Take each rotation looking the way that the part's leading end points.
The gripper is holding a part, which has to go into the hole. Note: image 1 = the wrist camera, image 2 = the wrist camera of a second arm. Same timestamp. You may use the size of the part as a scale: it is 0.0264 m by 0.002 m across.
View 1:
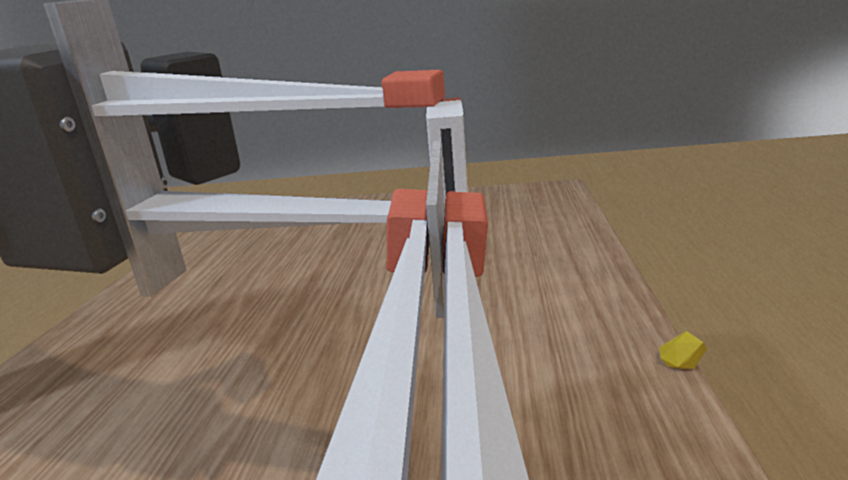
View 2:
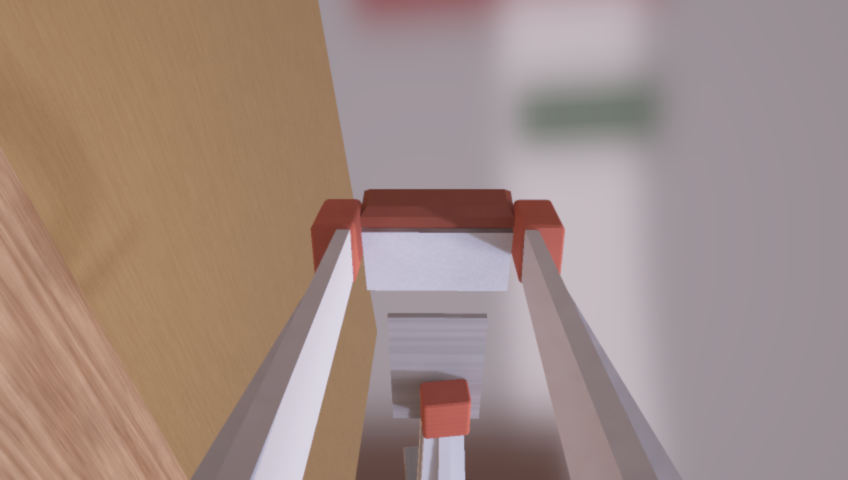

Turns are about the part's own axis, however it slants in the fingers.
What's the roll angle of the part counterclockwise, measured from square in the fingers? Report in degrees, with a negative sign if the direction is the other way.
+6
